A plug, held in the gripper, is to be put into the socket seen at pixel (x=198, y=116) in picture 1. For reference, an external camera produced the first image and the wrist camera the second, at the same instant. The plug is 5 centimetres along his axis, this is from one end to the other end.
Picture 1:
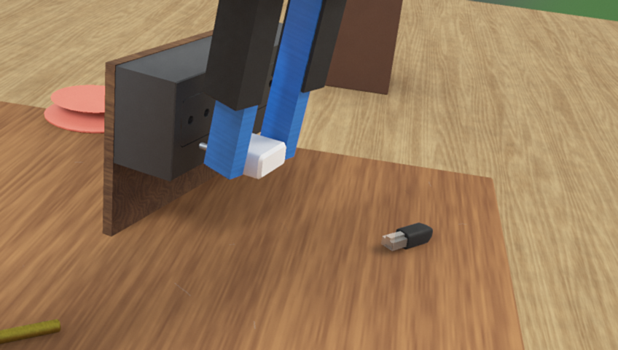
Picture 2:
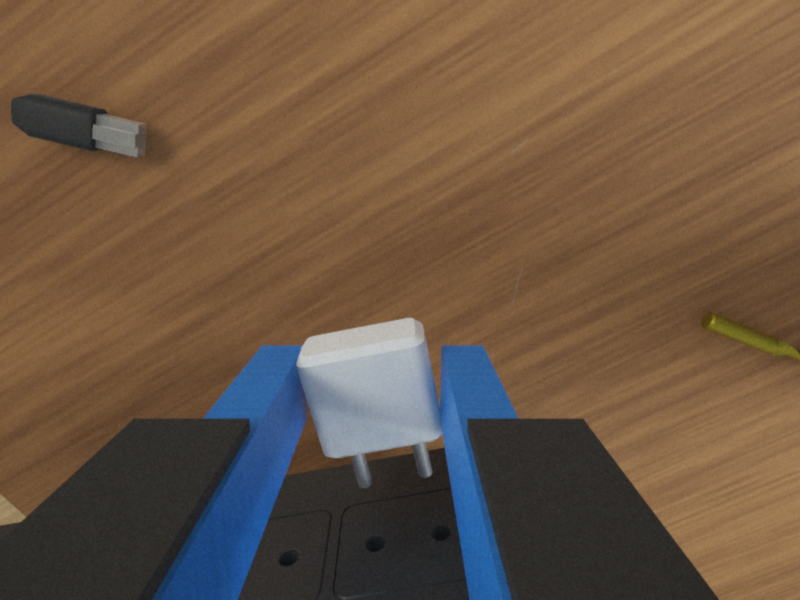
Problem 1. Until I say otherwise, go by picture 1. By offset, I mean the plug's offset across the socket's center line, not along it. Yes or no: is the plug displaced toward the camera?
No
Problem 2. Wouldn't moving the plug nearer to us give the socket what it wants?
Yes
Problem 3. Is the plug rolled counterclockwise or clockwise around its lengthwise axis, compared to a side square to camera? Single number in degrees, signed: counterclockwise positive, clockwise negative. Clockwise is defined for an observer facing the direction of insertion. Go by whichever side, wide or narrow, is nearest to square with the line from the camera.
+25
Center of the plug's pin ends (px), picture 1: (208, 141)
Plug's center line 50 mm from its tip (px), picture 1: (273, 161)
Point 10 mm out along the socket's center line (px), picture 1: (211, 120)
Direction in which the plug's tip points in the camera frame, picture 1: [-0.89, -0.27, 0.37]
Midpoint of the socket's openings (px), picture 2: (408, 537)
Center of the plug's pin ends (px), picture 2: (395, 479)
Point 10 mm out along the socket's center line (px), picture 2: (401, 510)
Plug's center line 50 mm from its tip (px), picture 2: (358, 337)
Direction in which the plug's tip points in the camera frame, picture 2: [0.20, 0.91, 0.36]
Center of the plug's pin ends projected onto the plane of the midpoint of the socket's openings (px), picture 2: (400, 497)
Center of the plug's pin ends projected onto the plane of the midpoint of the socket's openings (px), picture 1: (199, 138)
